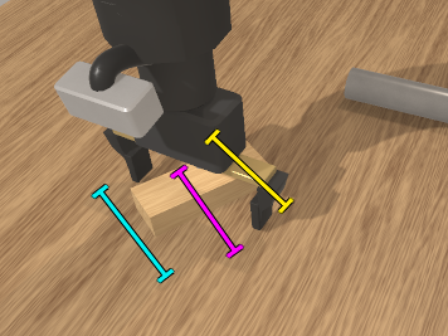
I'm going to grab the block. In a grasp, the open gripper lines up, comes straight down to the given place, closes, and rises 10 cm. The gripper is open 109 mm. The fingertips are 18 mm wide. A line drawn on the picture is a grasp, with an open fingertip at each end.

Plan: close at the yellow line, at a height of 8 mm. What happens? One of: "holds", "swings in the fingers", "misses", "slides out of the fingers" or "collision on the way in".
holds
